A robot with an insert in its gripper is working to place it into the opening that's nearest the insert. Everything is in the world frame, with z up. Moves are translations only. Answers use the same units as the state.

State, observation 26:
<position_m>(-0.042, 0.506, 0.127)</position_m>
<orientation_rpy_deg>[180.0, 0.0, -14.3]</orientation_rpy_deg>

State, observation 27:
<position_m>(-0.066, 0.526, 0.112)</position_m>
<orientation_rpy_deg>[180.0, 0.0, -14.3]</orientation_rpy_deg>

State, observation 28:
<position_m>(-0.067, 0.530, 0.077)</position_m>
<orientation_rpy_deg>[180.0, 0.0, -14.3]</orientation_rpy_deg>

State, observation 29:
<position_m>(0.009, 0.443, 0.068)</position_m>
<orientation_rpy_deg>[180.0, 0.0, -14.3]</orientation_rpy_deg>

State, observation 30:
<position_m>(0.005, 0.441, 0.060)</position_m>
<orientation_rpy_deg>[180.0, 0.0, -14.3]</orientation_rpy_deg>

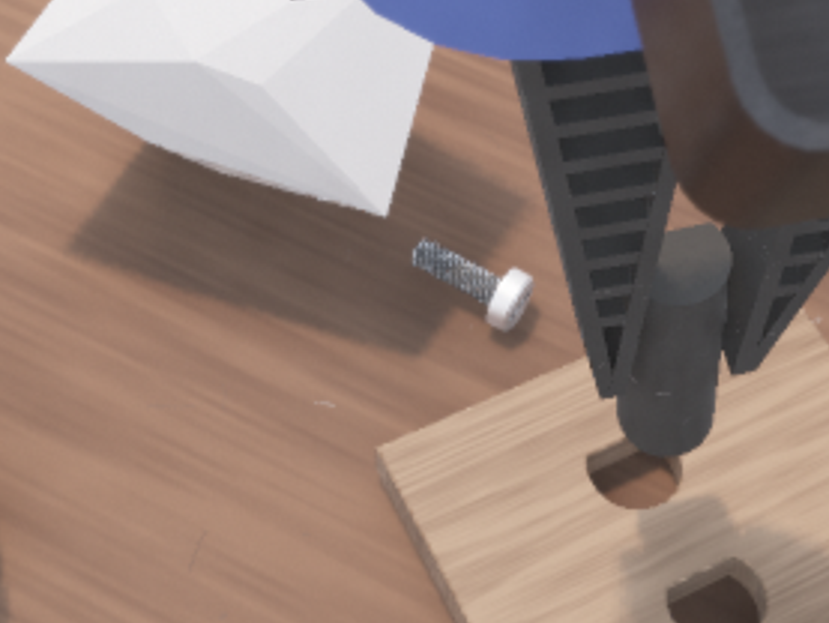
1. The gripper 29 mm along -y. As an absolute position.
(0.005, 0.412, 0.060)

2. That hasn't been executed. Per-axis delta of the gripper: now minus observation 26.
(0.047, -0.065, -0.067)
